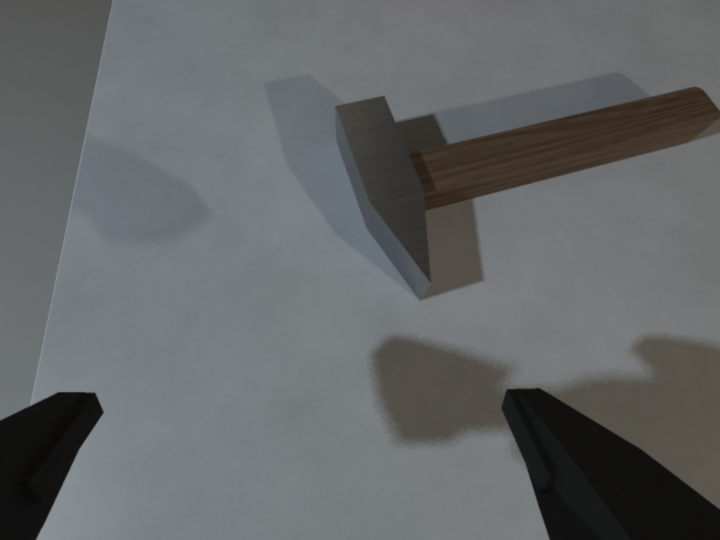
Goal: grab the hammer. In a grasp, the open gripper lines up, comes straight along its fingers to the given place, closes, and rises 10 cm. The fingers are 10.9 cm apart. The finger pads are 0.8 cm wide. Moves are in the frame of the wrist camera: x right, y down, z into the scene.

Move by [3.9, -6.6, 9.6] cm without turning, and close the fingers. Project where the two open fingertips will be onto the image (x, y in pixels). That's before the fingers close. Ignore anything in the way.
[301, 209] and [509, 211]

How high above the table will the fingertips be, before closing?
1.0 cm

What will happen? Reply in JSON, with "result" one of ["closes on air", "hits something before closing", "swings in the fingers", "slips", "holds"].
{"result": "holds"}

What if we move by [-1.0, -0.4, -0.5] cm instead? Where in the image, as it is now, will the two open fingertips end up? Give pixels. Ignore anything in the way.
[46, 394] and [473, 390]

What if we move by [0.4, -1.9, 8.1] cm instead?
[223, 304] and [449, 304]

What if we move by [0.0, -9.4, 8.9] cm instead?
[221, 151] and [438, 155]

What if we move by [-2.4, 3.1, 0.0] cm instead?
[11, 518] and [418, 509]

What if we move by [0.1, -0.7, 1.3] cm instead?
[134, 364] and [492, 362]

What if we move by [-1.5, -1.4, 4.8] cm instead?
[146, 324] and [422, 323]

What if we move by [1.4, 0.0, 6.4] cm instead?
[232, 351] and [481, 350]

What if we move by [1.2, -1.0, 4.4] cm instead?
[211, 335] and [492, 334]
